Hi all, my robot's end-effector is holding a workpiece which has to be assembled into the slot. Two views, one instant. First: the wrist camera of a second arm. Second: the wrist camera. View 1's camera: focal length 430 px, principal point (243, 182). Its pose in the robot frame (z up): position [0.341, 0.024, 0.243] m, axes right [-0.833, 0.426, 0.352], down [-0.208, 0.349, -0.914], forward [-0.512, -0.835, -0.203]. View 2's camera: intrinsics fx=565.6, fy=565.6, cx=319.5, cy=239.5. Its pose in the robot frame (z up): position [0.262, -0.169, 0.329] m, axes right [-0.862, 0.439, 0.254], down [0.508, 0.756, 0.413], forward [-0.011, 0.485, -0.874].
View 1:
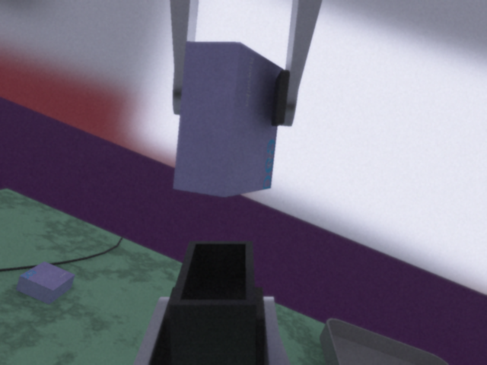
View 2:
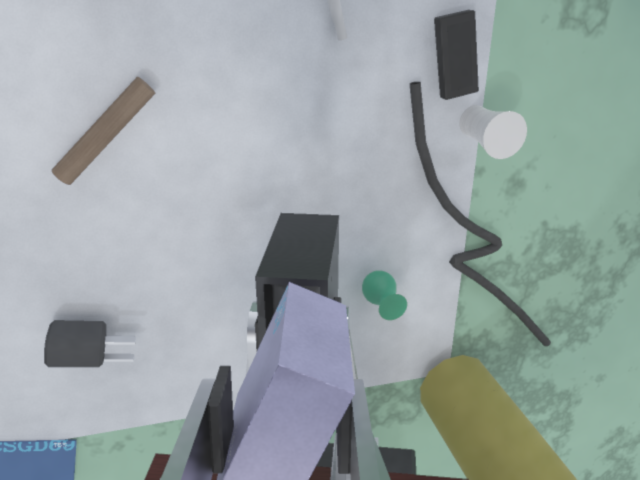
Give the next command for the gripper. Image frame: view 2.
Swing the workpiece's rear end 4.0° to the left and 9.6° further from the camera, pivoting on its leading end. Twist it 23.8° anticlockwise, as seen from its rear end. Move the workpiece 10.9 mm further from the camera. Then push it straight in.
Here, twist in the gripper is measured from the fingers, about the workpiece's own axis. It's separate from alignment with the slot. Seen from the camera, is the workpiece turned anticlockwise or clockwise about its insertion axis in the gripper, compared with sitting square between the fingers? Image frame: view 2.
Clockwise
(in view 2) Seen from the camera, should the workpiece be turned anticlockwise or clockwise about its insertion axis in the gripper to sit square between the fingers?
Anticlockwise
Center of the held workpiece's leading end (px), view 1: (227, 188)
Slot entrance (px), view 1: (217, 267)
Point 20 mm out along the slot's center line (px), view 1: (216, 198)
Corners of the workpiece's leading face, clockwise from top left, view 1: (173, 189), (228, 182), (271, 188), (224, 197)
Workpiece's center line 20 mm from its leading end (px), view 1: (234, 119)
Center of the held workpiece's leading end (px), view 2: (290, 350)
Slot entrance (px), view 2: (292, 336)
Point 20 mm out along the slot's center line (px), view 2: (281, 382)
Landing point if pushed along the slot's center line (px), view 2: (300, 306)
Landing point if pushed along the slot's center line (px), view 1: (227, 252)
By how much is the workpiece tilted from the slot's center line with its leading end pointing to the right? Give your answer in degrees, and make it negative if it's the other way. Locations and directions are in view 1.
-6.3
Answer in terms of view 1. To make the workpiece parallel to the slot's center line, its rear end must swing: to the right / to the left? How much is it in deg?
Left, 6.3°
